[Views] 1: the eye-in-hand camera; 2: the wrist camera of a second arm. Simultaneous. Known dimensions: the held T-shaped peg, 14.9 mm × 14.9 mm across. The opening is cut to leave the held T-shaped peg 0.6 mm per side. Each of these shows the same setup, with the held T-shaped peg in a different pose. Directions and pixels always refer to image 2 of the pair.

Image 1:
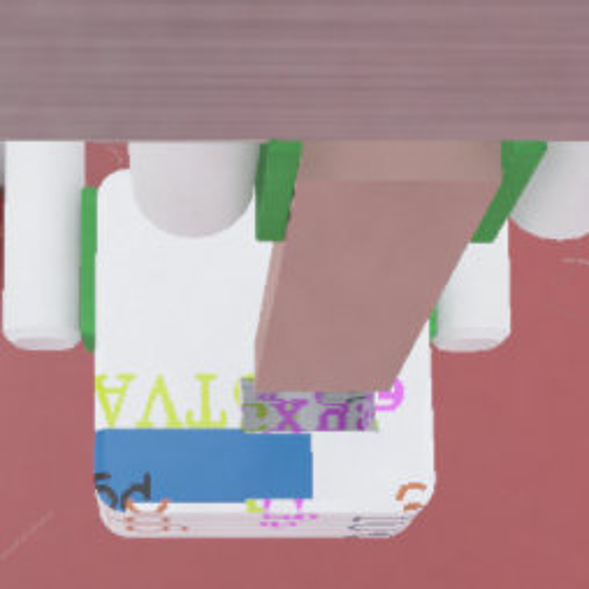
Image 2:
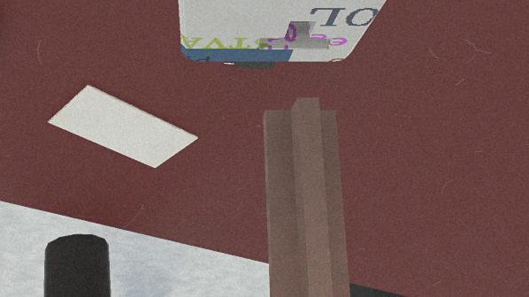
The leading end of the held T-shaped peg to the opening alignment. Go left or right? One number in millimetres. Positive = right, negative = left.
0
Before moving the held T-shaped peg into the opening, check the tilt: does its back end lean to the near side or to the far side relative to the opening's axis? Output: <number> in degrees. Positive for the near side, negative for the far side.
0
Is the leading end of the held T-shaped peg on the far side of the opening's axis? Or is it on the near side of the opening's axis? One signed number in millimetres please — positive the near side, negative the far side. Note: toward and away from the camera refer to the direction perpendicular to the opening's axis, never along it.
0

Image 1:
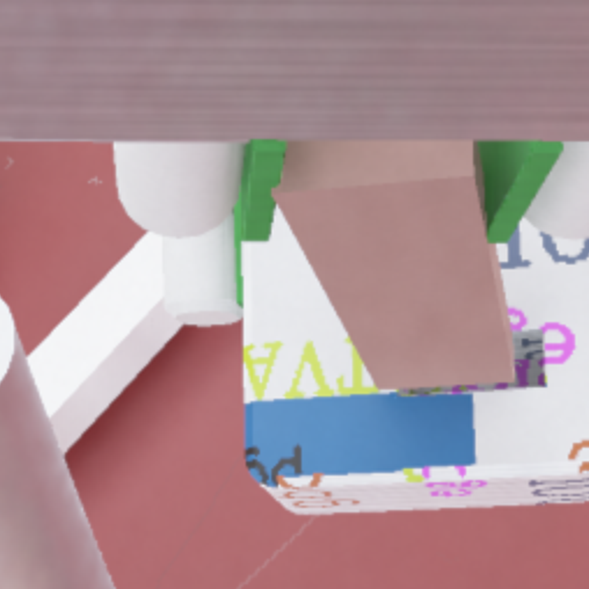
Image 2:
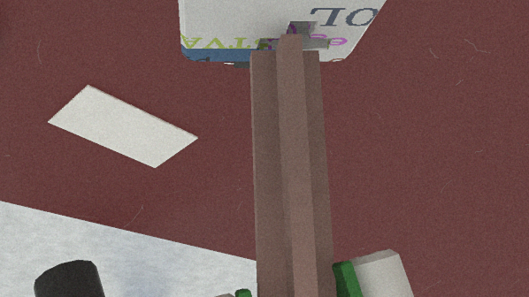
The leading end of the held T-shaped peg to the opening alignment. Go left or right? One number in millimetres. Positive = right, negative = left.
3
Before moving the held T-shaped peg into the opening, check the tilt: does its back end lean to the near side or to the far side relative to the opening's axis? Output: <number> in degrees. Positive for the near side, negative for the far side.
0
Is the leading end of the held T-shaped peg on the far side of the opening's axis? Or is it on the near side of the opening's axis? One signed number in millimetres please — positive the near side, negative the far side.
0

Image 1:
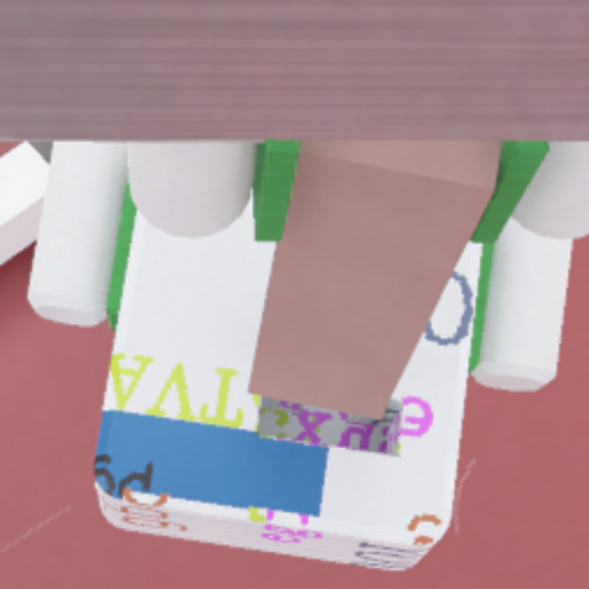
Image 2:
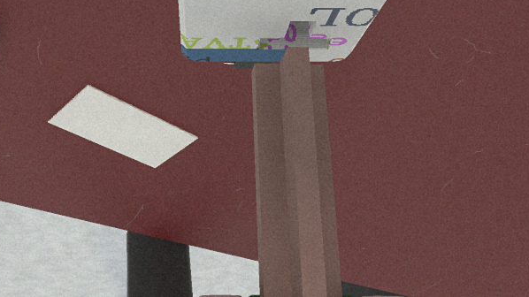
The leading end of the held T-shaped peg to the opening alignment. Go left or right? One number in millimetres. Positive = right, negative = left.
2
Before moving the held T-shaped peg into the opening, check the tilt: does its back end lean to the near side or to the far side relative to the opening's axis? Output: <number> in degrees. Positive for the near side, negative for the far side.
1
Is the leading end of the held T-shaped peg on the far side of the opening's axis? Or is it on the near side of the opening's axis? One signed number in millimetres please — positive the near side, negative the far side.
2

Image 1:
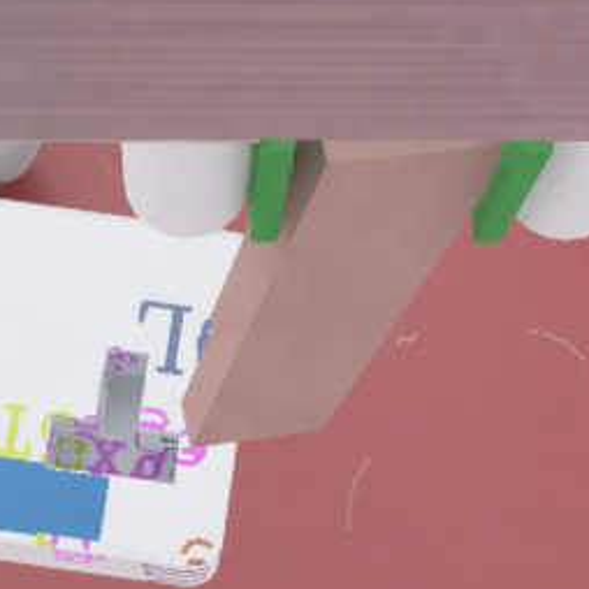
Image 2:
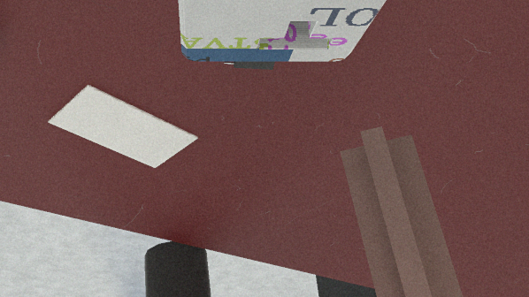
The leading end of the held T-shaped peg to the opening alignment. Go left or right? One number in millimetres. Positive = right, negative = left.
-14
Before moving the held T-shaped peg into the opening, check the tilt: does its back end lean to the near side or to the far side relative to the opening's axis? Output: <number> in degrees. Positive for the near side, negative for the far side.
6

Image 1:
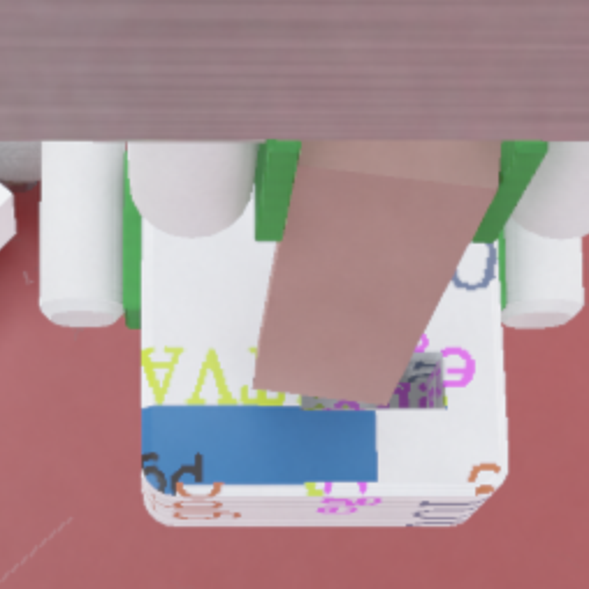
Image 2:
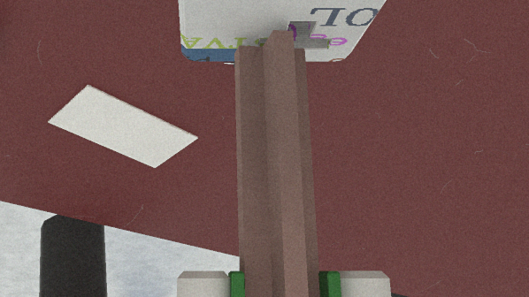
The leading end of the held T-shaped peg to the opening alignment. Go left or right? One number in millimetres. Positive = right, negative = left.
5
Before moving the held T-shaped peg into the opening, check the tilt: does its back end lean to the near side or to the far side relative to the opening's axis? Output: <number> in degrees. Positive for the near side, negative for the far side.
0
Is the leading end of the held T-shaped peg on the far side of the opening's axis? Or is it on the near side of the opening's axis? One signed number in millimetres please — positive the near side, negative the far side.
1
